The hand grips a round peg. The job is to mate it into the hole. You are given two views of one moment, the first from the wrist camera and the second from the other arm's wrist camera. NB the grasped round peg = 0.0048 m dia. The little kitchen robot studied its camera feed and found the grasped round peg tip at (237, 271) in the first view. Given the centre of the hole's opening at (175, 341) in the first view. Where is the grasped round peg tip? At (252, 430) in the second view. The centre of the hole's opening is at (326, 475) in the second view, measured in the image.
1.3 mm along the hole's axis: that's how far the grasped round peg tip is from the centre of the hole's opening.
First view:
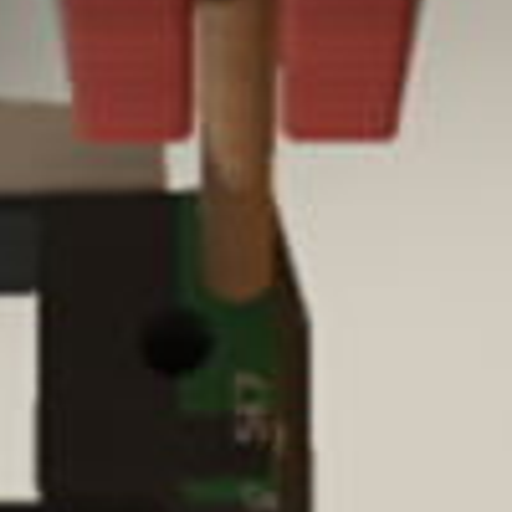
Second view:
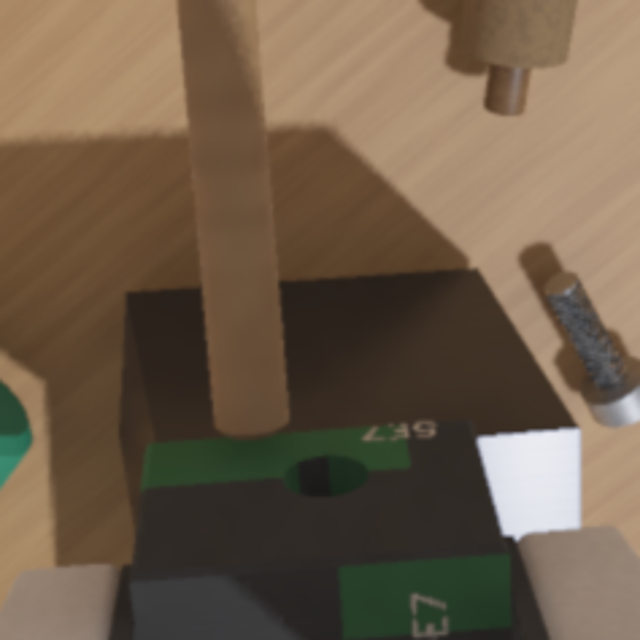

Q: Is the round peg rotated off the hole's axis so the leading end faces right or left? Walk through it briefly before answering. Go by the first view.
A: Leading end at (237, 271)
30 mm back along its center line: (237, 84)
If it were straight, that would be at (174, 86)
The difference has a component of 59.4 px right
At about 16.64 px/mm, that's 59.4 / 16.64 = 3.6 mm
Its rear end leans asin(3.6 / 30) = 7° that way, so its leading end points left
Answer: left

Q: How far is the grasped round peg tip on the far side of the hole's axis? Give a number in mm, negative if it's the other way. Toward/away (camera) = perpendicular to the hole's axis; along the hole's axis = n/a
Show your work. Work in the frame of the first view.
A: The first view: leading end at (237, 271), hole at (175, 341)
The second view: leading end at (252, 430), hole at (326, 475)
Let g be the gap along the axis, d the offset away from the first view's camera, and s the offset to the right in the first view
s ≈ 5.6 mm
In the first view it looks 2.9 mm out along the axis: 0.38 g + 0.92 d - 0.03 s = 2.9
In the second view it looks 3.3 mm out along the axis: 0.88 g - 0.16 d + 0.45 s = 3.3
Solving: g = 1.4 mm, d = 2.8 mm
Answer: 2.8

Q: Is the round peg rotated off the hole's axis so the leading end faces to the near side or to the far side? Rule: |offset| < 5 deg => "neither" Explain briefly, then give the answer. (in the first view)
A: Leading end at (237, 271)
30 mm back along its center line: (237, 84)
If it were straight, that would be at (174, 86)
The difference has a component of 18.4 px to the near side
At about 15.03 px/mm, that's 18.4 / 15.03 = 1.2 mm
Its rear end leans asin(1.2 / 30) = 2° that way, so its leading end points to the far side
Answer: neither
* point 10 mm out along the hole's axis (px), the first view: (154, 288)
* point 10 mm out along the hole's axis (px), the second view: (315, 329)
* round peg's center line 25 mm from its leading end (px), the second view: (219, 42)
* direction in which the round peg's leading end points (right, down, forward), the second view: [0.07, 0.96, 0.26]
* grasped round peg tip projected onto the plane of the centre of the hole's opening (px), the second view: (254, 448)
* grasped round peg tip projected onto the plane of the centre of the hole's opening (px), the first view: (239, 278)

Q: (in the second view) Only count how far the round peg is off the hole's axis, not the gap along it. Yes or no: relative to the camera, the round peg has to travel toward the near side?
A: Yes

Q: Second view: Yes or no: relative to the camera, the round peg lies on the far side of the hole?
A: Yes
